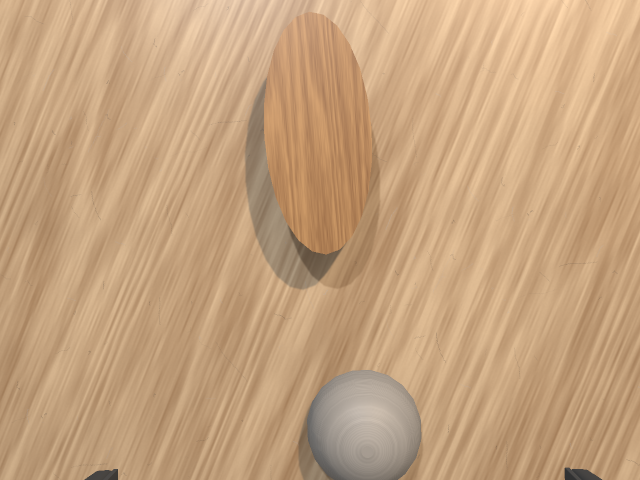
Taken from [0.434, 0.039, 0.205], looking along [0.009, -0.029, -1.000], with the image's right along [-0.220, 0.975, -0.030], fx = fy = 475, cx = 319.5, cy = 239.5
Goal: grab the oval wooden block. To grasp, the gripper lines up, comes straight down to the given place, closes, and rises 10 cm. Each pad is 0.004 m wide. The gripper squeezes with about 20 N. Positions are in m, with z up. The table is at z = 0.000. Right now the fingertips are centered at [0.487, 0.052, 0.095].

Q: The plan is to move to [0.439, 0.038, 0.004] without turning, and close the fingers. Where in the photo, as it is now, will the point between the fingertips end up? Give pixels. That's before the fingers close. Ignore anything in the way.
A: [329, 250]

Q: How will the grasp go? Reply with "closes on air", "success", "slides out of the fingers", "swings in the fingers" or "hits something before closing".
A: slides out of the fingers

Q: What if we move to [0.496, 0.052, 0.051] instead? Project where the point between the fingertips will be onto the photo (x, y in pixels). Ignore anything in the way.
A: [330, 435]
